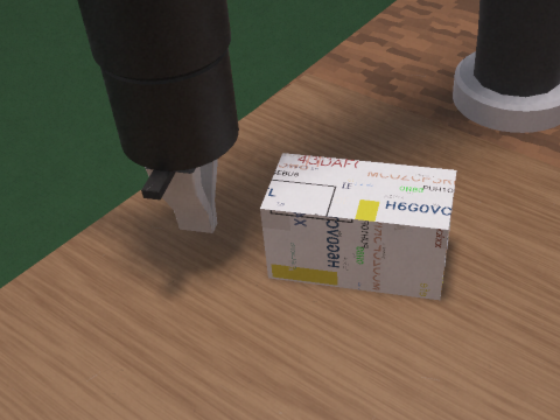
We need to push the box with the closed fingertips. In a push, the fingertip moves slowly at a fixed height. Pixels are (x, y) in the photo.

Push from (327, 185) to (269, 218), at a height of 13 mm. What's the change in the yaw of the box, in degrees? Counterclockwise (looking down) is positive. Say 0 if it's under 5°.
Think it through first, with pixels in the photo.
In the photo, it goes mostly left.
The center of mass is at (360, 225). Projected to the push's height, it's at (360, 242).
The push's line passes above the center of mass.
Pushing left, above the center of mass, turns it counterclockwise.
Answer: 26
